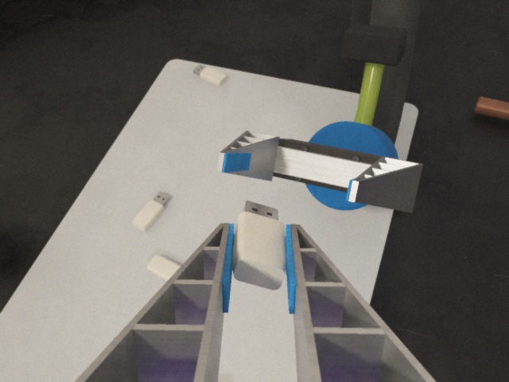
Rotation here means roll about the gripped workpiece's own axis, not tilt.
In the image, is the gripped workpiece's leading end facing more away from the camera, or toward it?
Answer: away

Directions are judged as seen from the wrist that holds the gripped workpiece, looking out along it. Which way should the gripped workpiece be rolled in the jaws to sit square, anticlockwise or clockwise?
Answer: anticlockwise

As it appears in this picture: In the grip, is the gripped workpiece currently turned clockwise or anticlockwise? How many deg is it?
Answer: clockwise, 17.2 deg
